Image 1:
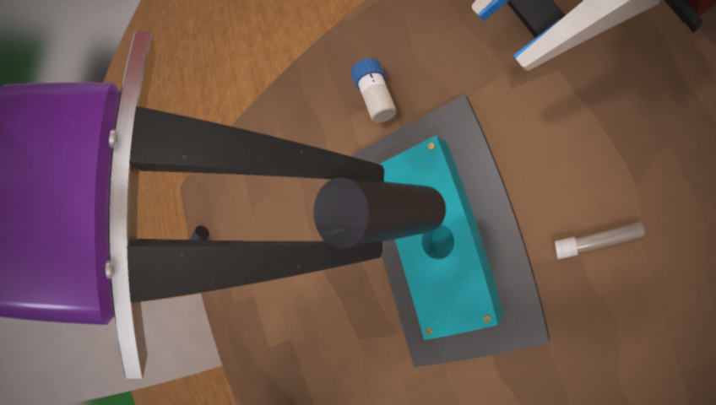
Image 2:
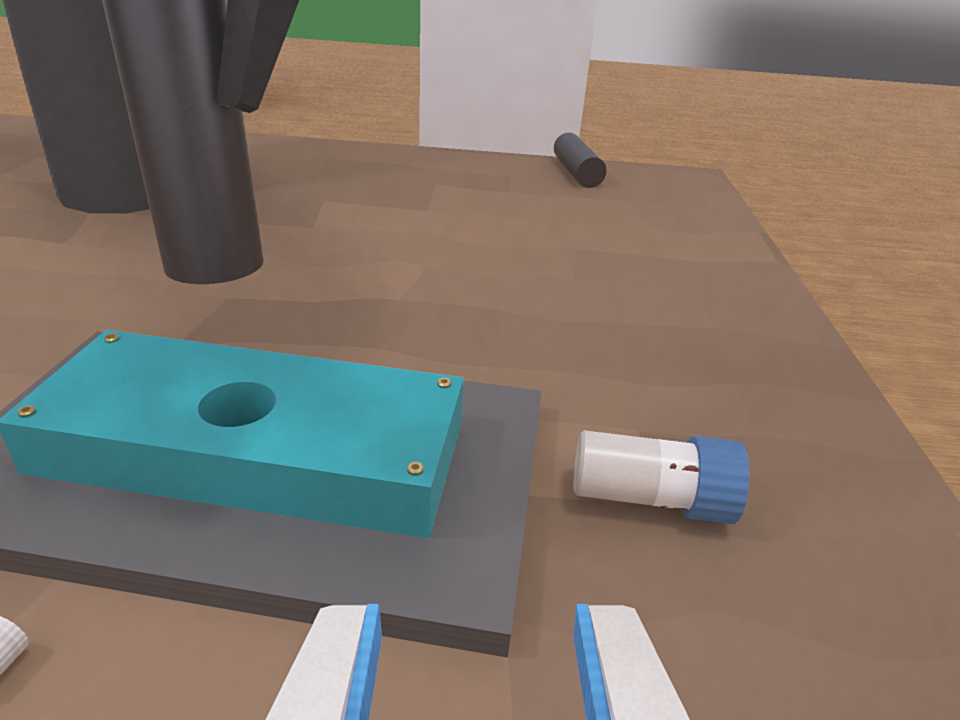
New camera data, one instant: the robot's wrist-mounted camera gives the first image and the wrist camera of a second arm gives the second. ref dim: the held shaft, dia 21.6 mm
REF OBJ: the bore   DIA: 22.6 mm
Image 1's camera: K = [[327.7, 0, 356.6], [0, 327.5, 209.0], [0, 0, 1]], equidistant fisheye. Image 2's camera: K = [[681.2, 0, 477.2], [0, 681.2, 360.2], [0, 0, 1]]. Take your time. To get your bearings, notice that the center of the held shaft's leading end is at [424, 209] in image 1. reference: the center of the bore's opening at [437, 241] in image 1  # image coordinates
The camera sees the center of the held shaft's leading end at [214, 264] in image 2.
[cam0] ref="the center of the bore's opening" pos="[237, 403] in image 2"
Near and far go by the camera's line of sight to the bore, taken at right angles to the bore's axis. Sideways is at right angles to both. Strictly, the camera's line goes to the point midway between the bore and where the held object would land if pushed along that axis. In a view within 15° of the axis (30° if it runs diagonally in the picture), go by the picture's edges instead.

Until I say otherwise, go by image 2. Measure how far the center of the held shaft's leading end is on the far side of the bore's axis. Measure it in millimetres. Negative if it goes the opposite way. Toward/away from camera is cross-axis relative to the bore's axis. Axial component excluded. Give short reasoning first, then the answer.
Image 2: tip at [214, 264], bore at [237, 403]
Image 1: tip at [424, 209], bore at [437, 241]
Let g be the gap along the axis, d the offset away from image 2's camera, and s the offset to the right in image 2
s ≈ 0.4 mm
In image 2 it looks 32.2 mm out along the axis: 0.81 g + 0.59 d = 32.2
In image 1 it looks -15.6 mm across the axis (down is positive): 0.62 d - 0.79 s = -15.6
Solving: g = 57.7 mm, d = -24.7 mm
Answer: -24.7
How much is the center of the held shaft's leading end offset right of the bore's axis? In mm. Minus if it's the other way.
0.4
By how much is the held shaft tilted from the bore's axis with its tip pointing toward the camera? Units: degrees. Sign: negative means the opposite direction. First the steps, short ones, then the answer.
If it were straight, the held shaft would be seen about 65° from end-on
It's seen about 67° from end-on
Its back end leans 67 - 65 = 2° away from the camera, so its tip points toward the camera
Answer: 2
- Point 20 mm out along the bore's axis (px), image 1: [425, 244]
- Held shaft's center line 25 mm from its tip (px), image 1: [397, 210]
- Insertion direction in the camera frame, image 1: [0.58, 0.02, 0.82]
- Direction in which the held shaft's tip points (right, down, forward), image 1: [0.59, -0.02, 0.80]
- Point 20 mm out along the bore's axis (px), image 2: [227, 347]
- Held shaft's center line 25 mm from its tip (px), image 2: [194, 153]
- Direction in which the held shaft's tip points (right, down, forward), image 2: [-0.03, 0.85, 0.52]
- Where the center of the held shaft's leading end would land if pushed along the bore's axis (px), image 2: [248, 455]
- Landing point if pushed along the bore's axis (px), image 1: [461, 211]
